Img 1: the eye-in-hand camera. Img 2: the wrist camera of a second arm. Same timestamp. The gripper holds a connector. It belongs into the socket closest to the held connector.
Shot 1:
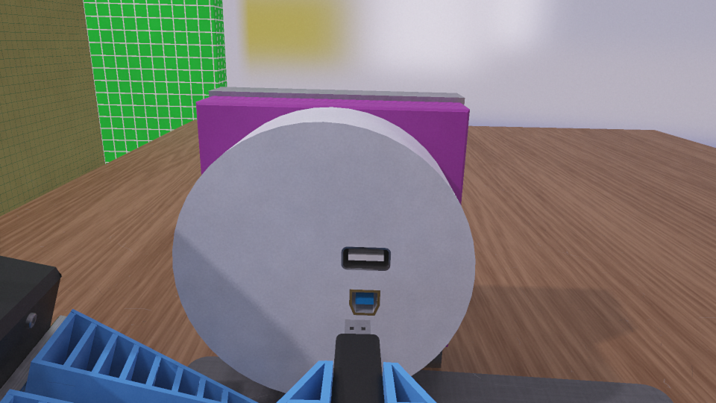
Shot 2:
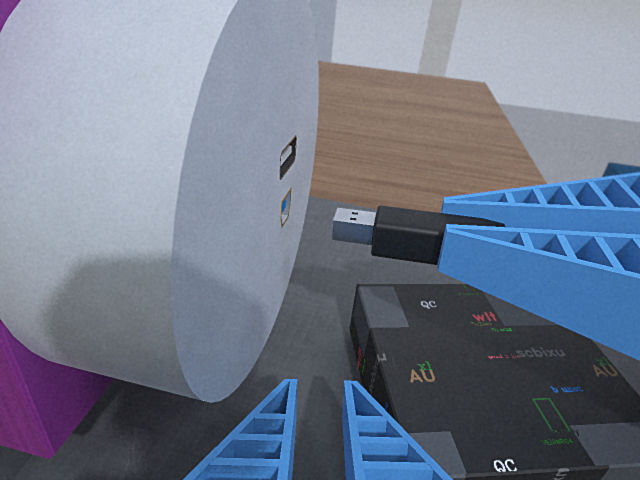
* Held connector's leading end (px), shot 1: [357, 329]
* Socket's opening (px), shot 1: [364, 302]
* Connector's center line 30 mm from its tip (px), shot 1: [357, 387]
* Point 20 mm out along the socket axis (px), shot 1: [363, 334]
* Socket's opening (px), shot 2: [285, 208]
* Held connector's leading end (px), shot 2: [334, 224]
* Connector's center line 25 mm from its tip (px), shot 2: [419, 235]
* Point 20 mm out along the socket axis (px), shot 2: [350, 220]
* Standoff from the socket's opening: 15.6 mm
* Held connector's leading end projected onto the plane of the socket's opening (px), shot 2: [283, 215]
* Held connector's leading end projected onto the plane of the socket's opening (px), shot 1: [358, 305]
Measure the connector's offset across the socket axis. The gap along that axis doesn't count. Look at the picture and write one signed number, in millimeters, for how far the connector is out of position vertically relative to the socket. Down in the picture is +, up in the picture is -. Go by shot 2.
+2.0 mm
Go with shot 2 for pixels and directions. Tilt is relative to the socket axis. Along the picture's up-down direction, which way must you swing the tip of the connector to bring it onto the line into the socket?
Upward
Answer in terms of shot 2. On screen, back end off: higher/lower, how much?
Higher, 3.1°
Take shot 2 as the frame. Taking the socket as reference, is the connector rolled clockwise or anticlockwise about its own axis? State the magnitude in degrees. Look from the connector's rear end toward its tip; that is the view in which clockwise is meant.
Clockwise, 0.3°
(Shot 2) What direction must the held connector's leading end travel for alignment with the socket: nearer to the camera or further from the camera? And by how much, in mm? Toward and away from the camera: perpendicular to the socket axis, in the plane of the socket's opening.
Further, 1.3 mm
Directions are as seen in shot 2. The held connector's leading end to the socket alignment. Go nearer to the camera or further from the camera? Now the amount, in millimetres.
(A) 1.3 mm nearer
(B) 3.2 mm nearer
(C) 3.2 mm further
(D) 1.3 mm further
D
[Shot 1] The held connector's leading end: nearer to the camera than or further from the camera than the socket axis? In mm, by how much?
Further, 1.1 mm
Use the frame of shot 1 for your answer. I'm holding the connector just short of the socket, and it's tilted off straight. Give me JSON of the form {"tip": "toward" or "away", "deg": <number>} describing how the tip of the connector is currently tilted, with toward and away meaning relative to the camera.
{"tip": "away", "deg": 2.7}
